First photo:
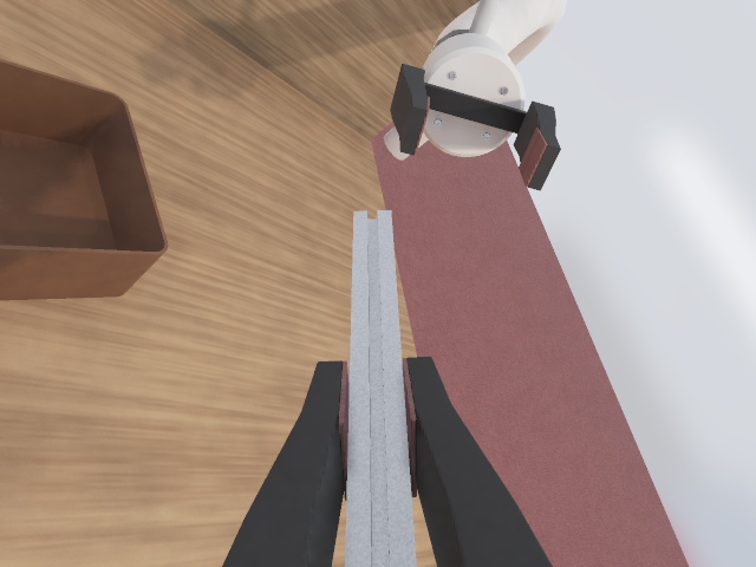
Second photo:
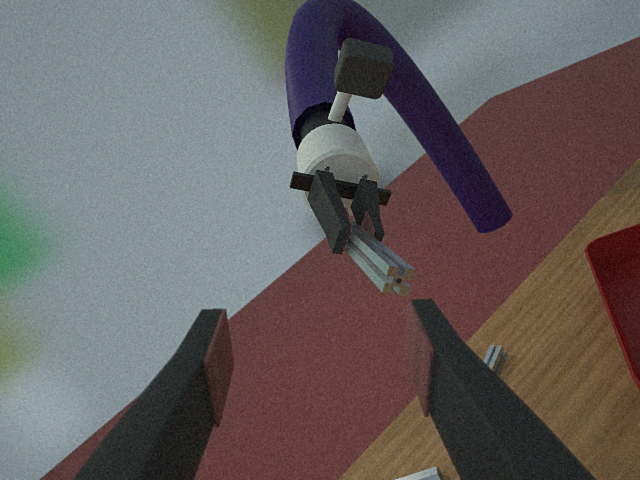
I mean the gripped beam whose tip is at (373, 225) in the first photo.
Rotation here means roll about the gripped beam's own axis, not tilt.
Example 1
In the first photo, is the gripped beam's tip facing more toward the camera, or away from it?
Away
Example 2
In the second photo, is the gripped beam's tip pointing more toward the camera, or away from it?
Toward
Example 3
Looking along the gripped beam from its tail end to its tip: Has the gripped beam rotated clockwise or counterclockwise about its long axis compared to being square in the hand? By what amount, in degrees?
0°
